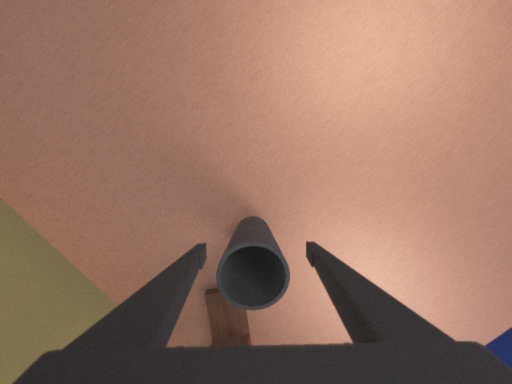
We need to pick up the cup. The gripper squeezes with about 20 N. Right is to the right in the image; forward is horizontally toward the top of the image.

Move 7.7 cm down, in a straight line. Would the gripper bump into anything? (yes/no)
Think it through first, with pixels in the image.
Path of the gripper's tip: [256, 249] to [255, 216]
Height above the table: 14.6 cm to 6.9 cm
Nothing is in the way.
Answer: no

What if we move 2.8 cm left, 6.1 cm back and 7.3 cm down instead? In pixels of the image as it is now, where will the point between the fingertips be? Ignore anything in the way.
[225, 279]

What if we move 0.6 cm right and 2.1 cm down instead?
[264, 237]

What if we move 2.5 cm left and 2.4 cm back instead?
[218, 283]

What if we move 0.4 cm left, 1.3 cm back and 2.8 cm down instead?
[250, 249]
